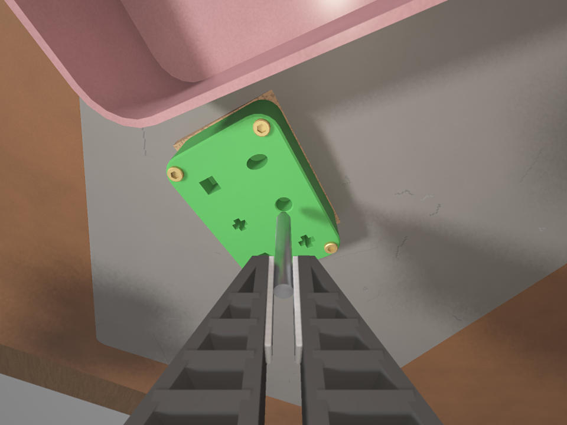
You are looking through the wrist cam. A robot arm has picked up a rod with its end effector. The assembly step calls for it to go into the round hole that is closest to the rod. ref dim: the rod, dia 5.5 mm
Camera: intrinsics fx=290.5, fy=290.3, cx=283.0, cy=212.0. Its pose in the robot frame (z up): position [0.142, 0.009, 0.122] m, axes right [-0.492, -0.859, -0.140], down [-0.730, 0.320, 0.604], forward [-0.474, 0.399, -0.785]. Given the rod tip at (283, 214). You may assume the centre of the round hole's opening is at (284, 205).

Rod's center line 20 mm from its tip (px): (283, 246)
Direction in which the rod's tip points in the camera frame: [0.00, -0.50, 0.86]
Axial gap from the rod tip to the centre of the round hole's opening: 9.2 mm
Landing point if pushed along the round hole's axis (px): (283, 202)

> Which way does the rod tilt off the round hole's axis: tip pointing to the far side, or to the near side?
Far side

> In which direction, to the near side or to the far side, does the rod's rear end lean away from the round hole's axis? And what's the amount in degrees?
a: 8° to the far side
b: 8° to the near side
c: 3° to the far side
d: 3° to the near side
d

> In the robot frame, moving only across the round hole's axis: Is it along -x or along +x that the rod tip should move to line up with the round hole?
-x

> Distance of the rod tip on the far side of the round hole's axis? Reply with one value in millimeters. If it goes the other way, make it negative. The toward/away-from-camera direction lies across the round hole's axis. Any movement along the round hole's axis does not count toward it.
-1.3

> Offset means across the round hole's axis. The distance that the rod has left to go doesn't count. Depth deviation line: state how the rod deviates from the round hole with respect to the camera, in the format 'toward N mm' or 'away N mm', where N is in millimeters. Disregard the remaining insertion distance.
toward 1.3 mm

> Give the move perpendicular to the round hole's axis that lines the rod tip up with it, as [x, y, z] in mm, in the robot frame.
[-1.2, 0.5, 0.1]

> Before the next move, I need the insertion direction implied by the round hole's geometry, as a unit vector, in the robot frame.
[0.00, 0.14, -0.99]

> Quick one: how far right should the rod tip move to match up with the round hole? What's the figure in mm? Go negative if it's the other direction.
0.2

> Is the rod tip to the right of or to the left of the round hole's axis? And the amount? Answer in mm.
0.2 mm left

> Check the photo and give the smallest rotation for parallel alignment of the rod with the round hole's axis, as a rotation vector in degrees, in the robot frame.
[-2, -3, 0]
